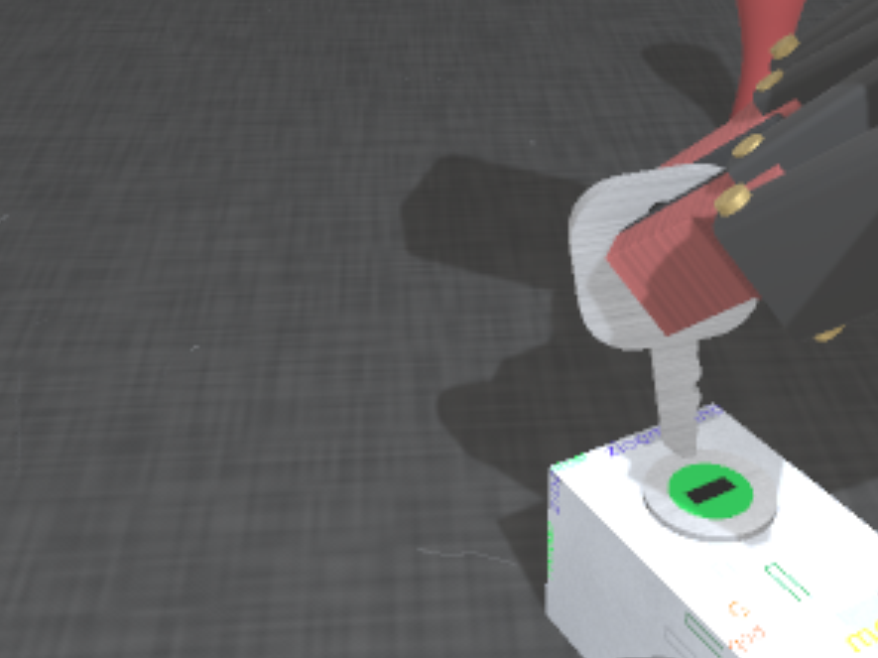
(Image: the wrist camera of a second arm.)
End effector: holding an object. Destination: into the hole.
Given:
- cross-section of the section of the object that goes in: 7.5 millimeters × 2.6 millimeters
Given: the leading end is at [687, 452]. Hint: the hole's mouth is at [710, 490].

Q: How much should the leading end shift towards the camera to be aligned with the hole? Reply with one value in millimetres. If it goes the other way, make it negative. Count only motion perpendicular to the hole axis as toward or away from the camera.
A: 0.9

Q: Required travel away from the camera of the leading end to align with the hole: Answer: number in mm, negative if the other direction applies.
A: -0.9

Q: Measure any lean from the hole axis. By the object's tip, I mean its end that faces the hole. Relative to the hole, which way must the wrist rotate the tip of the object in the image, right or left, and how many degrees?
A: Left, 8.7 degrees

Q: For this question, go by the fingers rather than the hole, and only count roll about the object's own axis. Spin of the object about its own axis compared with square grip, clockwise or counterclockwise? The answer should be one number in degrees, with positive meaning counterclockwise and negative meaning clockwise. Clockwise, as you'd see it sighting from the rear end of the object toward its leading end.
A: 22.2

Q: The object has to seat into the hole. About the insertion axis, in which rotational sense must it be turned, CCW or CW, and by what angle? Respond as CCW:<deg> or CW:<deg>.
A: CCW:26.6

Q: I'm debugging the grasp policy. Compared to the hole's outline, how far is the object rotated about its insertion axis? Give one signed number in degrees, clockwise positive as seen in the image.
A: 26.6°
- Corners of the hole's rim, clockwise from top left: [683, 493], [723, 476], [737, 487], [696, 505]
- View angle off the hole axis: 51.8°
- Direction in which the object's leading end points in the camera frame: [0.15, 0.92, 0.36]
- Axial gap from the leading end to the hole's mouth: 6.2 mm
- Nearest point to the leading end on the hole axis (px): [712, 458]
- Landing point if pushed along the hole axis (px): [685, 484]
